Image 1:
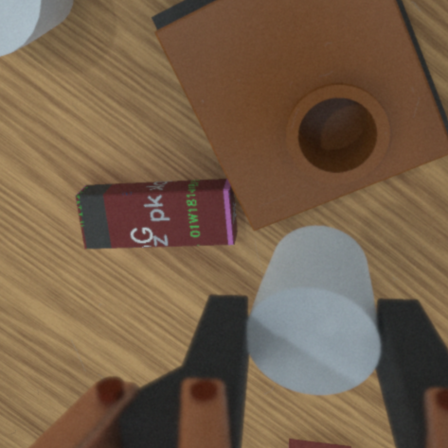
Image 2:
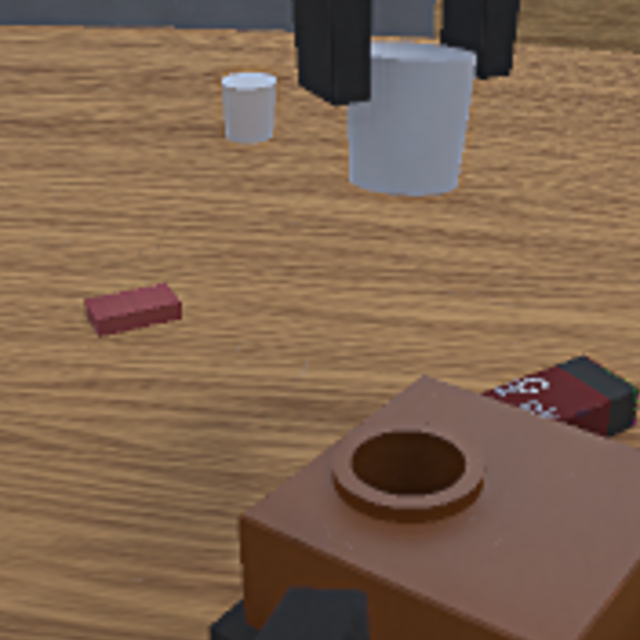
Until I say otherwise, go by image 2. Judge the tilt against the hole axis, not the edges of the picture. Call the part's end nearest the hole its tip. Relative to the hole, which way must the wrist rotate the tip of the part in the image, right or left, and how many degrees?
Right, 1.7 degrees

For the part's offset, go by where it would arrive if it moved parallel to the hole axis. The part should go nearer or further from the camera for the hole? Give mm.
Nearer, 20 mm.

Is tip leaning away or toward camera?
toward

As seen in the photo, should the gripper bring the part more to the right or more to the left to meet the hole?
It should bring it more to the right.
